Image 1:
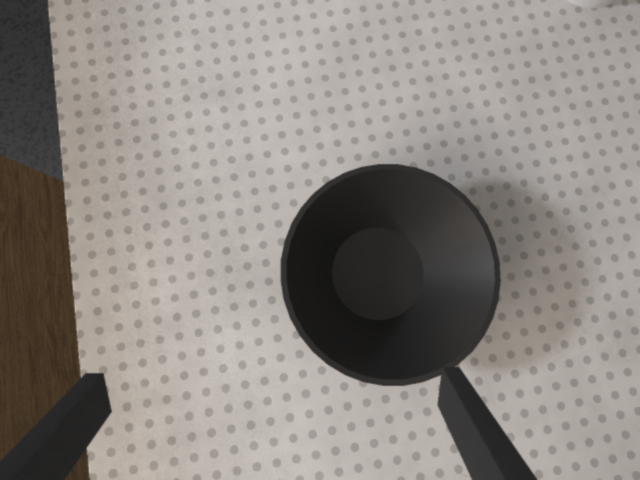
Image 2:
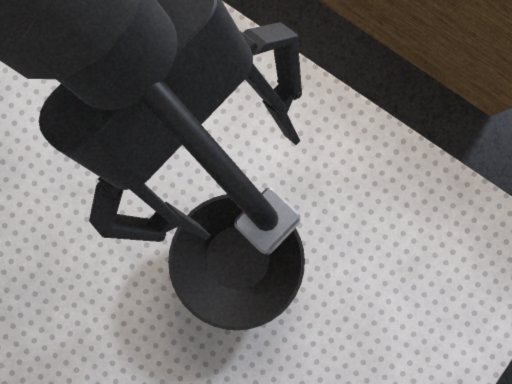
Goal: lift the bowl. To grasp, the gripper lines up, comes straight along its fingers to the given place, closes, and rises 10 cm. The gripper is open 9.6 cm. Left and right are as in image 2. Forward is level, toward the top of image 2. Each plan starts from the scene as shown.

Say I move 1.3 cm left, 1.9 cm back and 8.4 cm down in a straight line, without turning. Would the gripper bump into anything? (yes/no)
no

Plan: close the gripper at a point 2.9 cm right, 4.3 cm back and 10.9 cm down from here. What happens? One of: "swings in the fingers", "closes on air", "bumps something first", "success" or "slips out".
swings in the fingers

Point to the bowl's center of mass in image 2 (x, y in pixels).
(237, 259)

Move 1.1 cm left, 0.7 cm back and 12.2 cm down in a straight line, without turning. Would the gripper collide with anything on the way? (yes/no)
yes
